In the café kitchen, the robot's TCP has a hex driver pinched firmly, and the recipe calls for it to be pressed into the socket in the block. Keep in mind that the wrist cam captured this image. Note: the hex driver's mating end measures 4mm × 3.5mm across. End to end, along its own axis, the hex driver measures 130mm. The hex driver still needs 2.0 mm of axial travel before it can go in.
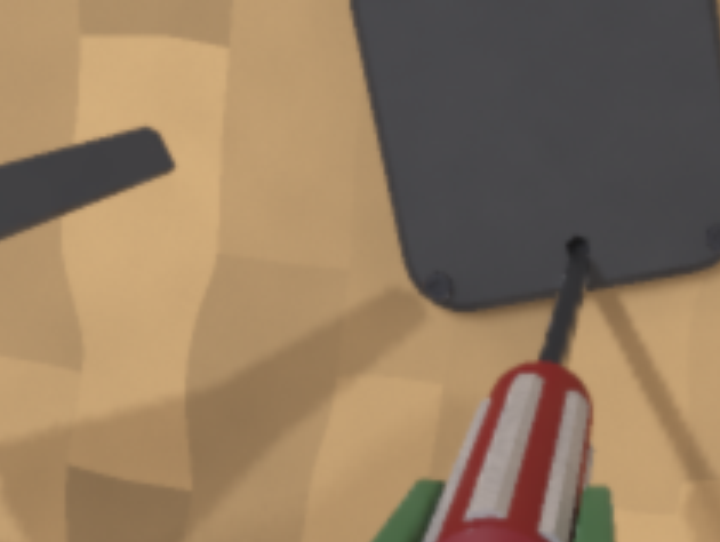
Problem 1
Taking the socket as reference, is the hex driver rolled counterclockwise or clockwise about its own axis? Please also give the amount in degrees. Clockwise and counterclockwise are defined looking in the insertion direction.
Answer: Hard to tell from this view: probably between 19° clockwise and 16° counterclockwise. A closer look or another angle would help.

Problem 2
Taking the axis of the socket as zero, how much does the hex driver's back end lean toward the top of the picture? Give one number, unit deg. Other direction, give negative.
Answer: -8

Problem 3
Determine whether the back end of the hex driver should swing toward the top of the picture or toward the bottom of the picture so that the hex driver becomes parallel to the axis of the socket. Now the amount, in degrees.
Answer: up, 8°

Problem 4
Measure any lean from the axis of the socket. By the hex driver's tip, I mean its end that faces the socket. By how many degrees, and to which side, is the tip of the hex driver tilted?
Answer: 3° to the right

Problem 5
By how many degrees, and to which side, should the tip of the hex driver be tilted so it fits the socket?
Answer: 3° to the left

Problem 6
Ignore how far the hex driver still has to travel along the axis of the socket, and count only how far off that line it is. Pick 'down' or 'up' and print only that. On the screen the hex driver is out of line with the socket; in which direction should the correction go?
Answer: up

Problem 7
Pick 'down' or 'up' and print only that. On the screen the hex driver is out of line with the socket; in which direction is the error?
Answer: down
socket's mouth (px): (577, 247)
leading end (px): (580, 261)
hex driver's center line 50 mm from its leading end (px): (559, 338)
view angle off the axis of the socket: 3°
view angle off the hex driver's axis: 12°
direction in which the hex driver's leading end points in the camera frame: [0.03, -0.37, 0.93]
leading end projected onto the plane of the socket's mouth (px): (580, 261)
